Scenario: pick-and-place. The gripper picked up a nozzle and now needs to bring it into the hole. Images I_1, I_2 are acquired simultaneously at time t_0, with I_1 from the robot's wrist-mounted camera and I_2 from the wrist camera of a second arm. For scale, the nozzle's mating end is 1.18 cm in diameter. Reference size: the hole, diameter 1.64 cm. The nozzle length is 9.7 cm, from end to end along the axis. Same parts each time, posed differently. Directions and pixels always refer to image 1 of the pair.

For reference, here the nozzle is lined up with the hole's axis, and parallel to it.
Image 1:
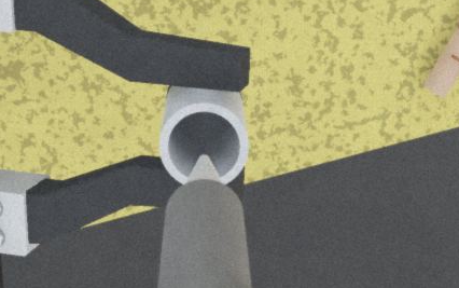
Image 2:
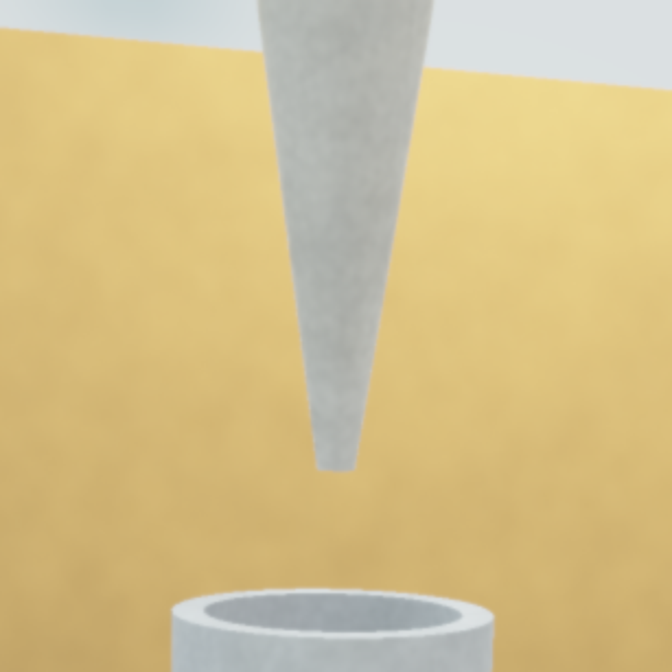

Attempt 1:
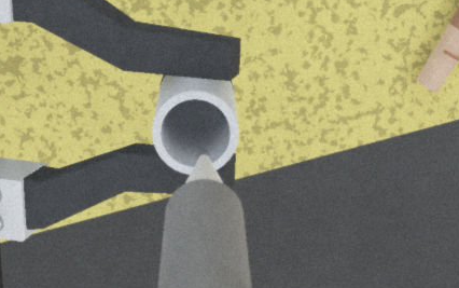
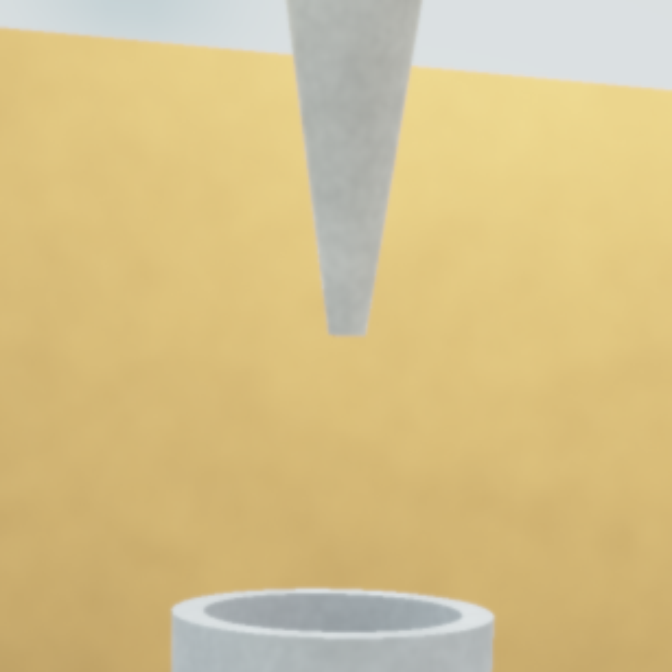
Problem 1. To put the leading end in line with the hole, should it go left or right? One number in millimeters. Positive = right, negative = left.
-2.0

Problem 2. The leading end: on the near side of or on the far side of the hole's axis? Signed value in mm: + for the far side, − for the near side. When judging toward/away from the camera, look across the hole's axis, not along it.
0.6

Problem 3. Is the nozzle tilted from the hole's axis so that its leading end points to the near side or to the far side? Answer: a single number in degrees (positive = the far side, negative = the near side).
0

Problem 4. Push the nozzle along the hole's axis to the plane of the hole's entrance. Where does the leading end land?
(204, 136)

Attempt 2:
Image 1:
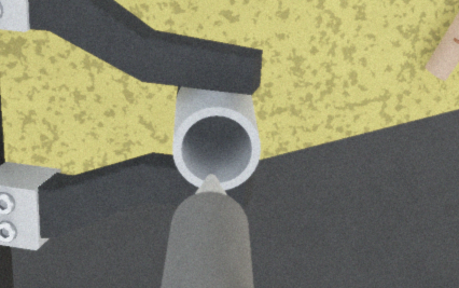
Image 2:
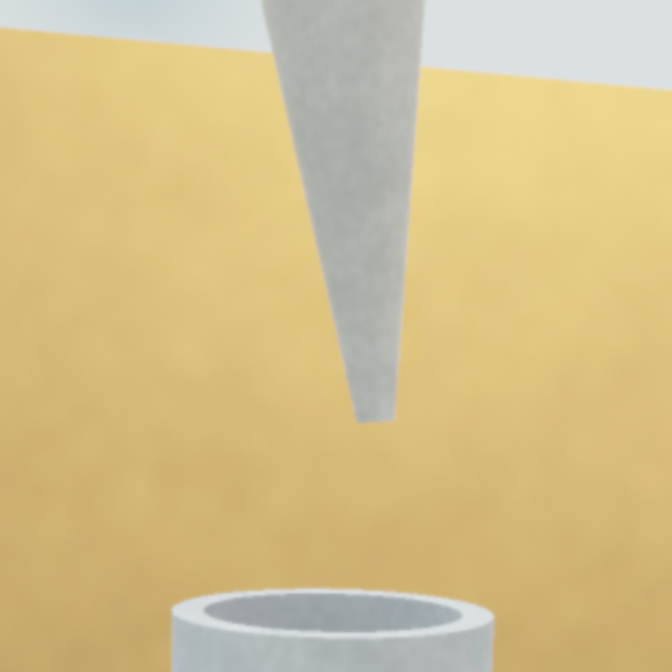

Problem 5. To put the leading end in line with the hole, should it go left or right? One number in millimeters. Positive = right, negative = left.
1.5

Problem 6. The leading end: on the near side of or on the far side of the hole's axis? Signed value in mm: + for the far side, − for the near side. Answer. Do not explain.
2.3

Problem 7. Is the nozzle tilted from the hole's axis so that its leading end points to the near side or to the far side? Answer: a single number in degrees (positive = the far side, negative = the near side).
6

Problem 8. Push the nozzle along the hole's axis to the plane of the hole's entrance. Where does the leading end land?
(210, 159)
